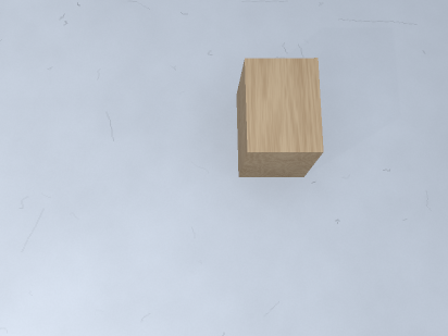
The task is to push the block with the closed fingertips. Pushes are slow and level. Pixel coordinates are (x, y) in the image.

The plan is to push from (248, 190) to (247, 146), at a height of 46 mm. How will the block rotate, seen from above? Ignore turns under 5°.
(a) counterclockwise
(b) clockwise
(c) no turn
b

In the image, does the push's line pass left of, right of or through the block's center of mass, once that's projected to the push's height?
Left of it

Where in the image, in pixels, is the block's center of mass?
(276, 120)
